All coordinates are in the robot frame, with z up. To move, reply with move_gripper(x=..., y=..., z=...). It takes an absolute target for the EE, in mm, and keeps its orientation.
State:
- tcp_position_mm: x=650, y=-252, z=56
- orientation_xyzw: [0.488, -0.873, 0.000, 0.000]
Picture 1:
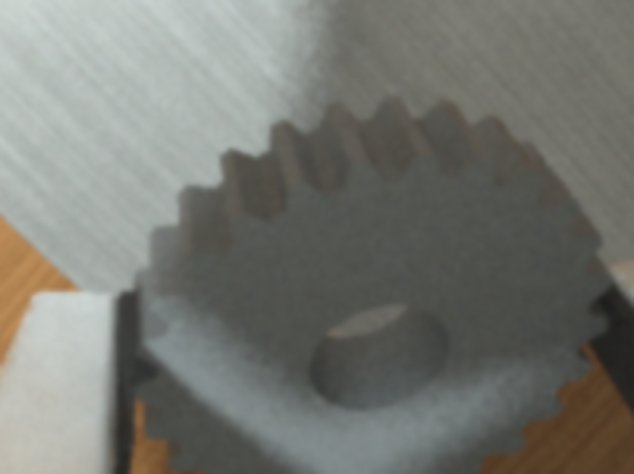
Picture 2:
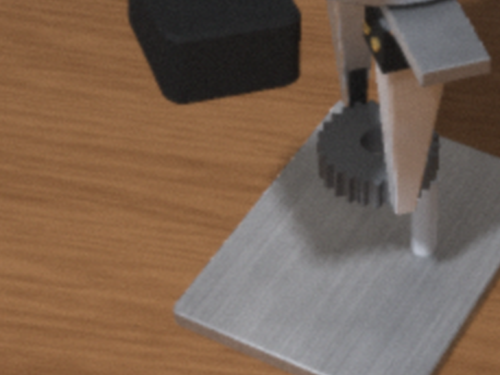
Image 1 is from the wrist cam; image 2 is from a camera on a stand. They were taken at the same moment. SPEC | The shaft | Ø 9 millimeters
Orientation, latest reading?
[0.488, -0.873, 0.000, 0.000]
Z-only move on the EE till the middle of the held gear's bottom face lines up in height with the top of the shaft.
move_gripper(x=650, y=-252, z=47)
